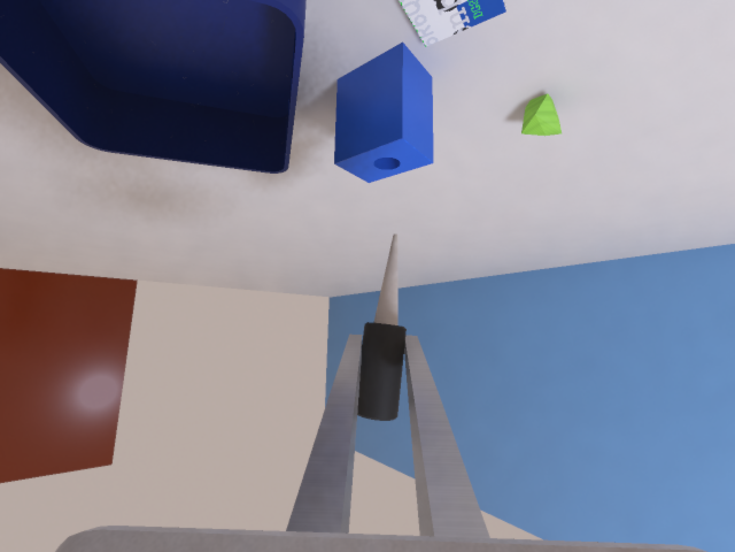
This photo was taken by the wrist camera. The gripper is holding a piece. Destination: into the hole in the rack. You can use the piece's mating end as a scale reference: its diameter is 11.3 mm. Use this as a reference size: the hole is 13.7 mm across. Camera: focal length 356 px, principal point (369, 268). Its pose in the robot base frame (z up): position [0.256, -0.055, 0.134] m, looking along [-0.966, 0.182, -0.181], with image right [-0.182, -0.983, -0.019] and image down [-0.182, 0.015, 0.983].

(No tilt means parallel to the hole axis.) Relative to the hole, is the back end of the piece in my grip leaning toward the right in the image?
No
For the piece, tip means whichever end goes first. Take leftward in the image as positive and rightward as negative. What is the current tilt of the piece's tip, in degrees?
-5.8°
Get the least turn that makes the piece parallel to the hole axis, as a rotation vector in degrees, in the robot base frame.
[6, -1, 0]
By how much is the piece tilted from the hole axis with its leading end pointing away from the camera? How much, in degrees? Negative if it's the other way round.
0.6
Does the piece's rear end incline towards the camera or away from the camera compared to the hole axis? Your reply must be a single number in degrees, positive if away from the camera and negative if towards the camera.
-0.6
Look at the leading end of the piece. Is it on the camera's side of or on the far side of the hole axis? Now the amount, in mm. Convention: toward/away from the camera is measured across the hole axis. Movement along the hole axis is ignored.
Camera's side, 1 mm
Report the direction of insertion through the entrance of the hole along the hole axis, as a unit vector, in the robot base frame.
[0.00, 0.00, -1.00]
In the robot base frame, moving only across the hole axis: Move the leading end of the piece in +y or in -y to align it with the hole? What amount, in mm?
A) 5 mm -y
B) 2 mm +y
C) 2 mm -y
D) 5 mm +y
D
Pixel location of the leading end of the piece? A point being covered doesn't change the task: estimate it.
(395, 234)
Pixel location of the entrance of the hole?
(386, 163)
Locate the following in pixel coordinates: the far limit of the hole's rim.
(387, 169)
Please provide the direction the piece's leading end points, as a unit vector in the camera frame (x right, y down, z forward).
[0.12, -0.98, 0.19]
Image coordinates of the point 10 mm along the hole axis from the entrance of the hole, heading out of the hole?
(386, 182)
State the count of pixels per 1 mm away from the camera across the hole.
0.9
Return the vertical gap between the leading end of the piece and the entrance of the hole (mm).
37 mm
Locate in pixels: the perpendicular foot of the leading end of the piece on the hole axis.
(386, 235)
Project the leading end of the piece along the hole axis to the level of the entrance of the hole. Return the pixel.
(396, 162)
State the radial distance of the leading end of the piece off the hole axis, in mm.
5 mm
